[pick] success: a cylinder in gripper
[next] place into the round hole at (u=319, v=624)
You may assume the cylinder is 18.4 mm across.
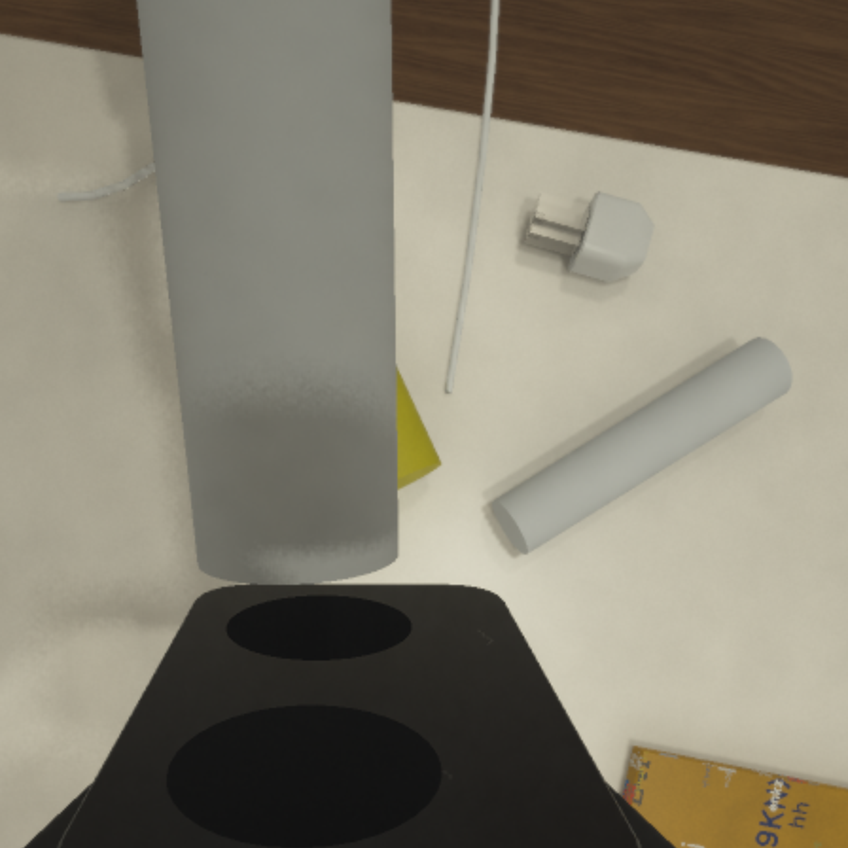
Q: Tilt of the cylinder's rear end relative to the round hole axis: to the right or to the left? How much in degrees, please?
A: left, 2°

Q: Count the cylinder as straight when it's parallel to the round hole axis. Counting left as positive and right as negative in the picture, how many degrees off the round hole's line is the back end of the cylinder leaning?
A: 2°

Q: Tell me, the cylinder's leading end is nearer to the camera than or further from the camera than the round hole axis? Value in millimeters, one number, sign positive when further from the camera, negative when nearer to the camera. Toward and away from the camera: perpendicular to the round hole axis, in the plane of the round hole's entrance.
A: -13

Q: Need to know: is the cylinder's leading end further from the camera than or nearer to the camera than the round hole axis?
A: nearer

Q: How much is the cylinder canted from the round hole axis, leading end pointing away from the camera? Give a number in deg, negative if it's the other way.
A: -1

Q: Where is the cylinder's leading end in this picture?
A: (298, 556)

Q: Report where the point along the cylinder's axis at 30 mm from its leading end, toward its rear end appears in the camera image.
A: (276, 184)

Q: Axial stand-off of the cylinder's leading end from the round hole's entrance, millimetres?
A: 12 mm

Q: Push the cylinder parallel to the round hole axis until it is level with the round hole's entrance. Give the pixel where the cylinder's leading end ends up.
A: (301, 671)

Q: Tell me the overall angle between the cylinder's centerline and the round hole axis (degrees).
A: 2°
